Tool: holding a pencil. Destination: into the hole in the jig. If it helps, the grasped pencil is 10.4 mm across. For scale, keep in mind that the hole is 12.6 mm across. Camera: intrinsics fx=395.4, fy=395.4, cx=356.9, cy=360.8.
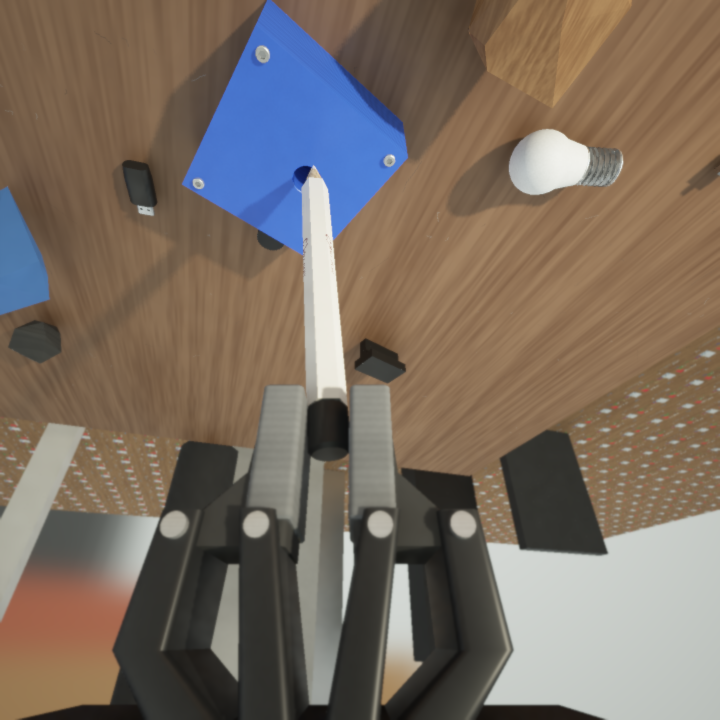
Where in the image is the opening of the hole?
(306, 180)
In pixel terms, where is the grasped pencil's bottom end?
(313, 166)
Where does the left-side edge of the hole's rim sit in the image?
(292, 177)
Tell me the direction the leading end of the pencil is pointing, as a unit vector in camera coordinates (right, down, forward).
[-0.09, -0.81, 0.58]
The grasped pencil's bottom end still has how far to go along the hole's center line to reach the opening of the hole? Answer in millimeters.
3 mm
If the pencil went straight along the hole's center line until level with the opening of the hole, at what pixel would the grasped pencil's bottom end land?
(314, 163)
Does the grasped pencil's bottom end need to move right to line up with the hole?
no
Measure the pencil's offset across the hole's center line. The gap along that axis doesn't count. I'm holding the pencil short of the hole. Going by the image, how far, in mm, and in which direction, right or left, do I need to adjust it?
2 mm, left
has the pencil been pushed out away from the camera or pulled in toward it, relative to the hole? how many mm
pulled in toward the camera, 8 mm
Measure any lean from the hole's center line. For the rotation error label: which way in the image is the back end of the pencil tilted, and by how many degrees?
Right, 5°
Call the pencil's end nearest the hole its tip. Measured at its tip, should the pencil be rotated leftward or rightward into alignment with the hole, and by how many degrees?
Rightward, 5°
